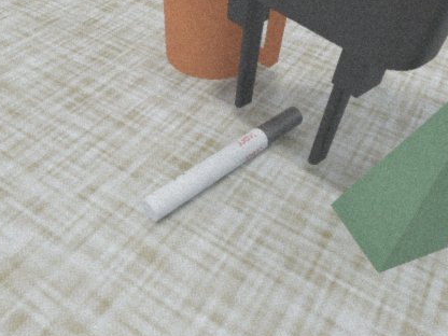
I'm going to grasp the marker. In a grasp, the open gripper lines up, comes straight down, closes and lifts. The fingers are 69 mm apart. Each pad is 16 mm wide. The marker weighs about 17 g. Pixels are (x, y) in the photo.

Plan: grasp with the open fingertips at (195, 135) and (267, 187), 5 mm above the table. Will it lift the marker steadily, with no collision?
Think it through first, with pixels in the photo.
Way in: clear.
The fingers overlap it by 11 mm from their tips.
Width at the pads: 15 mm
Once gripped, the pads press on it head-on.
Weight: about 17 g
Center of mass: (230, 157), 1 mm horizontally from the middle of where it's gripped
The pads can hold that.
Answer: Yes
